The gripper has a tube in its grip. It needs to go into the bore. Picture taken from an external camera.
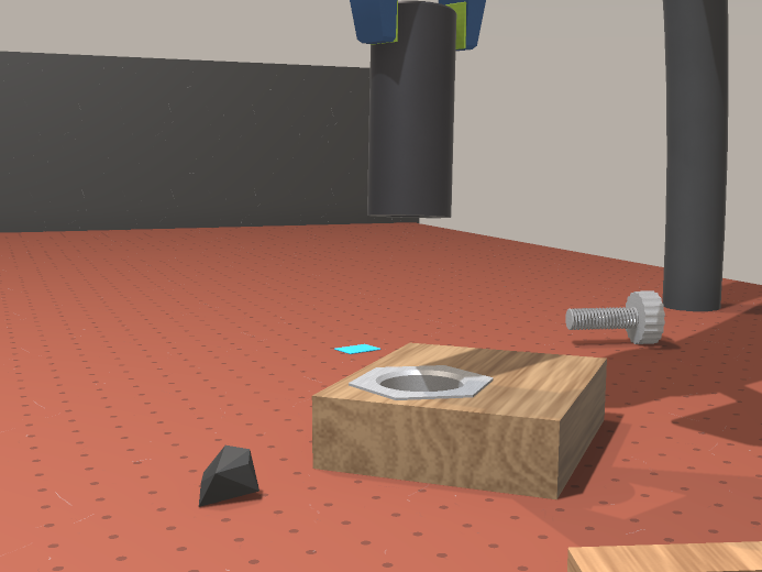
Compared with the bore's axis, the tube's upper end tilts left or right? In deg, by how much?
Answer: right, 1°
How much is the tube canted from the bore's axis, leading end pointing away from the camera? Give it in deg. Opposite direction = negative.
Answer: -6
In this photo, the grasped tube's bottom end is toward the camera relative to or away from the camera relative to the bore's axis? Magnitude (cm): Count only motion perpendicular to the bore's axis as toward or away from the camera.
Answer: away, 0.2 cm
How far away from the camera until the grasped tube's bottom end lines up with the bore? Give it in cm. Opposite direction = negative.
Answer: -0.2
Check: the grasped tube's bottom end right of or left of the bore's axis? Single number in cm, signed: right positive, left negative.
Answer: -0.6
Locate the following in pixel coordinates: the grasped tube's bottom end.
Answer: (409, 216)
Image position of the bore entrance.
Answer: (421, 380)
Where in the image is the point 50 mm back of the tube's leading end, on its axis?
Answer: (411, 103)
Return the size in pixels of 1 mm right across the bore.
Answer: 2.2
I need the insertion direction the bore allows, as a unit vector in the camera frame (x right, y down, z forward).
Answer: [-0.01, 0.98, 0.18]
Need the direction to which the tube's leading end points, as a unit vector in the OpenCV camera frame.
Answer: [-0.02, 1.00, 0.07]
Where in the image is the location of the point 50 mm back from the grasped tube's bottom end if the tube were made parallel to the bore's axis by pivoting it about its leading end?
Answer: (410, 102)
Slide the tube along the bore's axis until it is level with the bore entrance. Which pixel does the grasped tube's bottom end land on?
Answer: (408, 379)
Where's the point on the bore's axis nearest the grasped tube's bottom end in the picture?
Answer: (423, 216)
